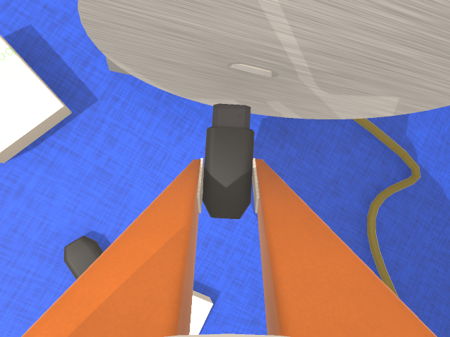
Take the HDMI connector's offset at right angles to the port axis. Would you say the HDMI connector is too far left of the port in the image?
Yes
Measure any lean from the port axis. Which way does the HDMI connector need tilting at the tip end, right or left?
Right
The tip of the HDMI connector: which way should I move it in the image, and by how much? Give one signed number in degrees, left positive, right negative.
-4°
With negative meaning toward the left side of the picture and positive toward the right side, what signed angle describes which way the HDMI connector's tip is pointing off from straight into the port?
-4°
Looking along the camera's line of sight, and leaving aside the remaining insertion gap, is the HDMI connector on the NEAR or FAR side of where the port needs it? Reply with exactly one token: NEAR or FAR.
FAR
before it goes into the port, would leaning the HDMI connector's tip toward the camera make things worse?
no
